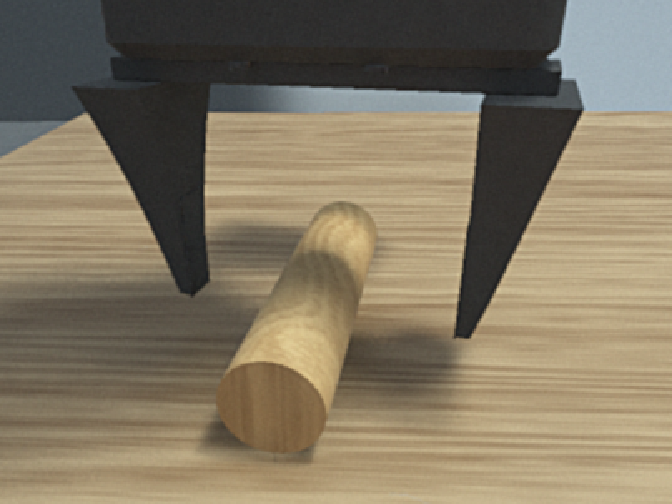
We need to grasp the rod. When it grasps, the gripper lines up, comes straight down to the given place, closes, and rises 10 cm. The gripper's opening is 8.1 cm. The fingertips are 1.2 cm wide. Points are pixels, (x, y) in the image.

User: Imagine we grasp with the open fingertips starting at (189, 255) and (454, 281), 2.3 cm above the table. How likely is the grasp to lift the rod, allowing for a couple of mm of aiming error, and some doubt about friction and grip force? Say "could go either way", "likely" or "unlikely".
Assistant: unlikely
